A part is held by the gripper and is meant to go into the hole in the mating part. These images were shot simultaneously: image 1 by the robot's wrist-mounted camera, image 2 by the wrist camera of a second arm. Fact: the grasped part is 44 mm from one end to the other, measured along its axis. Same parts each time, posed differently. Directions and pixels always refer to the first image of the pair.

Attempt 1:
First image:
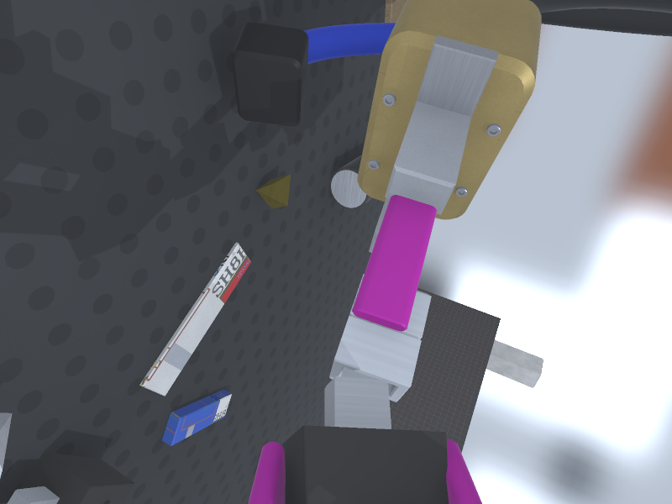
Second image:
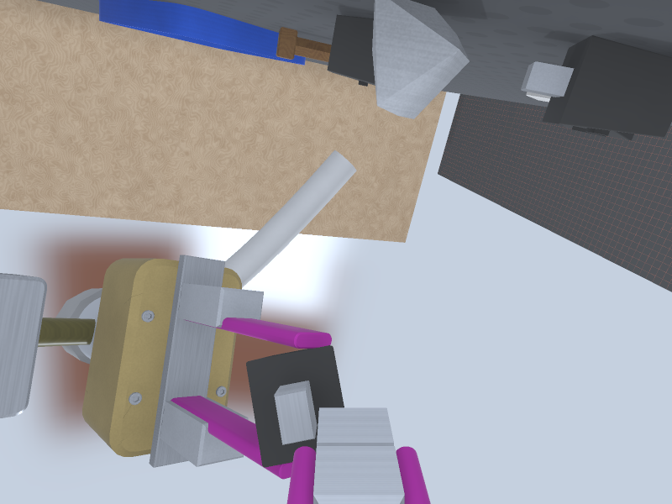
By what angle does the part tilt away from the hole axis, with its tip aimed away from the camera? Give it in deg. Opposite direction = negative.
-1
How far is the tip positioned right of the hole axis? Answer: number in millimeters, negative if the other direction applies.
-2.7
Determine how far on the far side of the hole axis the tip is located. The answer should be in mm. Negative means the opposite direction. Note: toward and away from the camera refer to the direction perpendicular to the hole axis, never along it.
-15.5

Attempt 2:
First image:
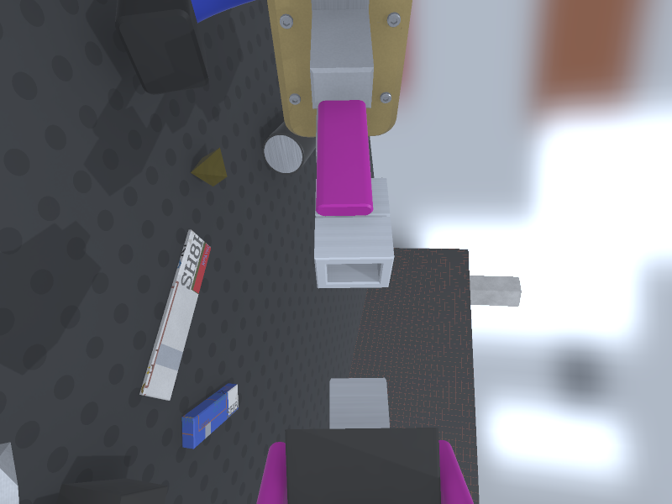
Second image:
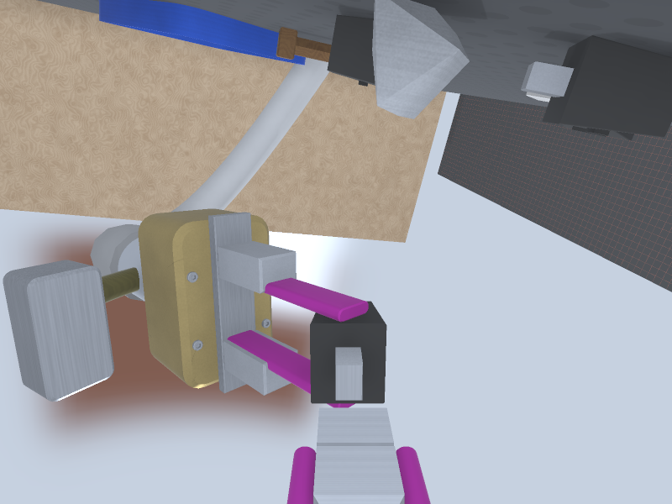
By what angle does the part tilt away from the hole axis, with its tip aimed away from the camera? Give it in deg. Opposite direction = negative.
0
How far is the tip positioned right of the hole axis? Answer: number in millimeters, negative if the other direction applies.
0.0
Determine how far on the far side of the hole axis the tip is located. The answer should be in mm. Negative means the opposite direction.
0.0

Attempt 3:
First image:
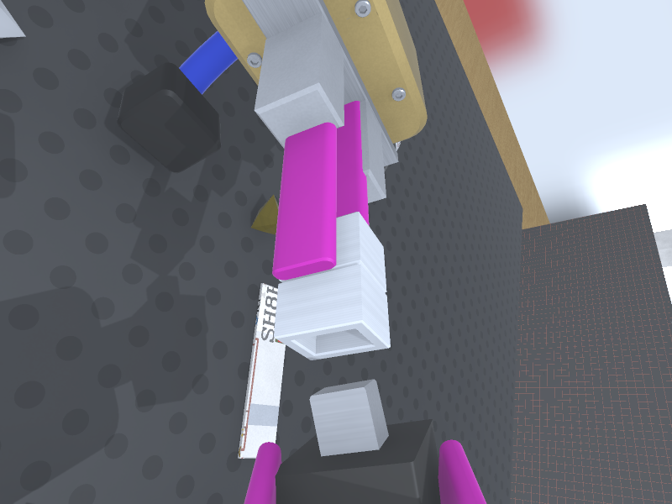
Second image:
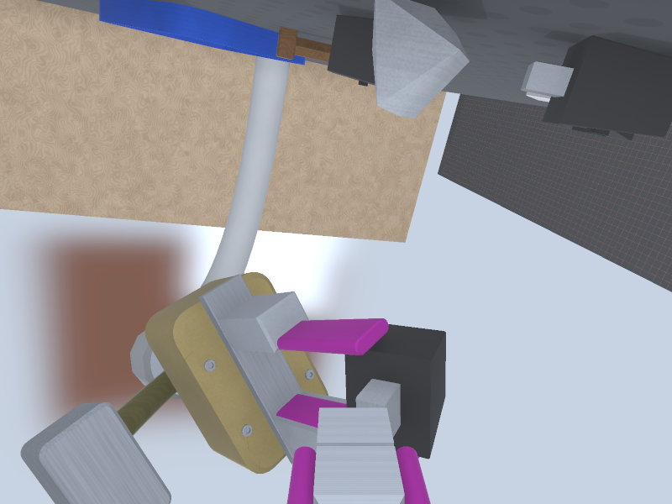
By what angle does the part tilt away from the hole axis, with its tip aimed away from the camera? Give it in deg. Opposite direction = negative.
-24
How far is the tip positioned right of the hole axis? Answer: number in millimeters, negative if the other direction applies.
2.1
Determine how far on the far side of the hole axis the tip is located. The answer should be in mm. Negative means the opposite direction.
4.7

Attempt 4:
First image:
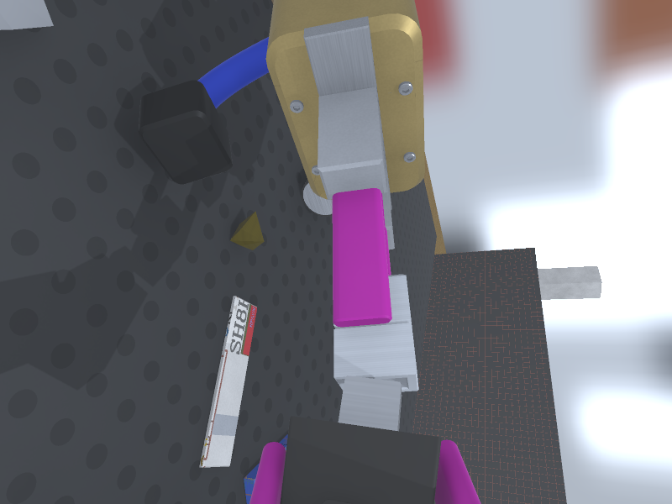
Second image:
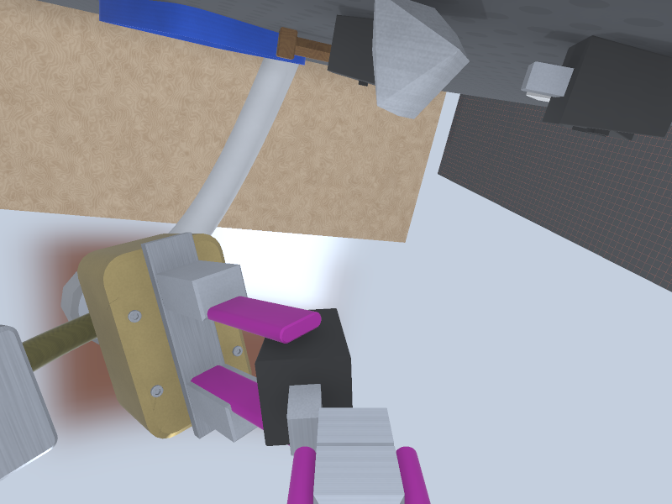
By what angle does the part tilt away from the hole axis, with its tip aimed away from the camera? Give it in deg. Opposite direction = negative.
2
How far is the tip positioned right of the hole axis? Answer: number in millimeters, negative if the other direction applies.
-1.0
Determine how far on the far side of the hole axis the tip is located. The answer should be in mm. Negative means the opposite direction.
-12.0

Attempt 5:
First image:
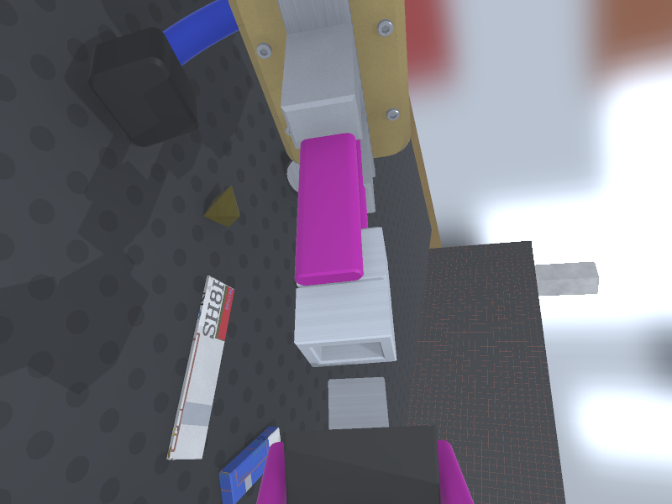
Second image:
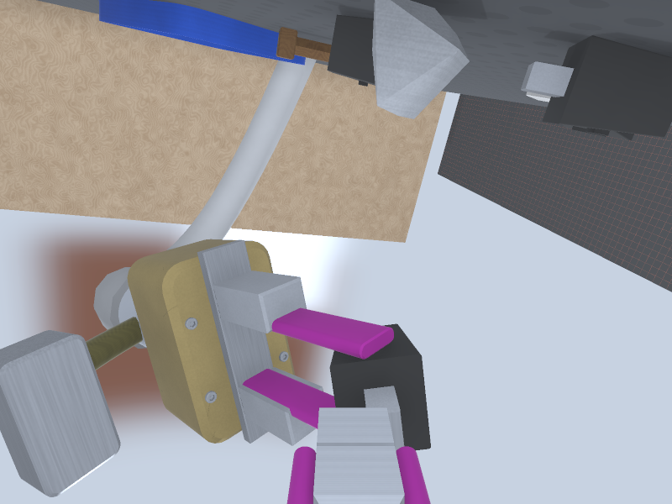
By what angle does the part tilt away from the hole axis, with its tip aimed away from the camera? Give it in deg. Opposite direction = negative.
0
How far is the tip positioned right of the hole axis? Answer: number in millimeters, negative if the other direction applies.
1.6
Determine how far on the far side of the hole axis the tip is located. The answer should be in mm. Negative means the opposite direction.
8.9

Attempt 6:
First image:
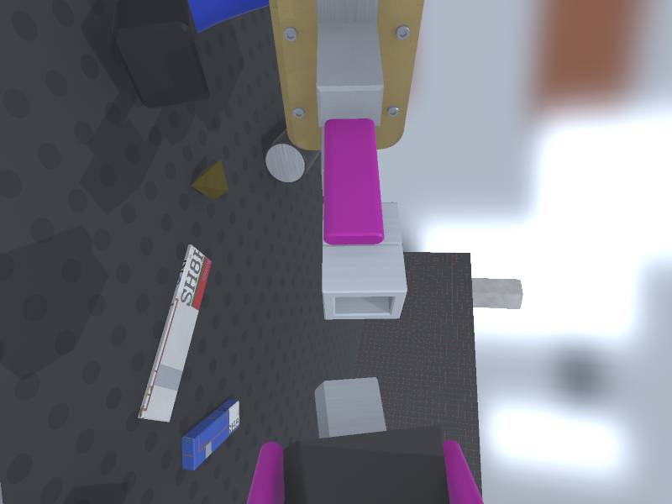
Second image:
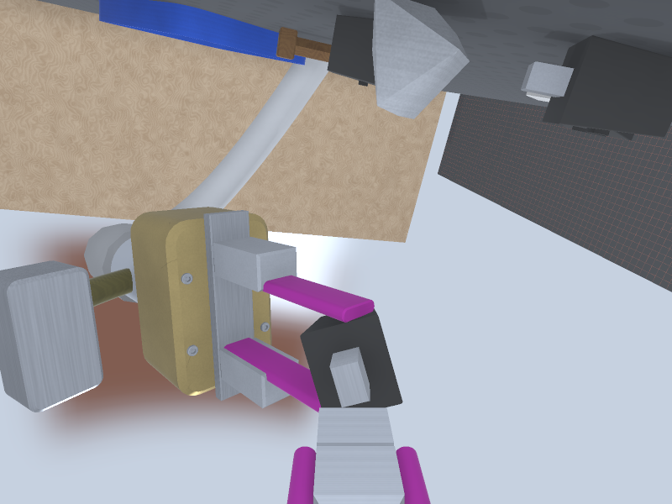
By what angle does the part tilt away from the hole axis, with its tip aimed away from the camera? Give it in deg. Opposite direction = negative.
-4
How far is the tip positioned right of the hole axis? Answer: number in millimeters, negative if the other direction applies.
-5.1
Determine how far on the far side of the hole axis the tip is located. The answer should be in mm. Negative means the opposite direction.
-0.3
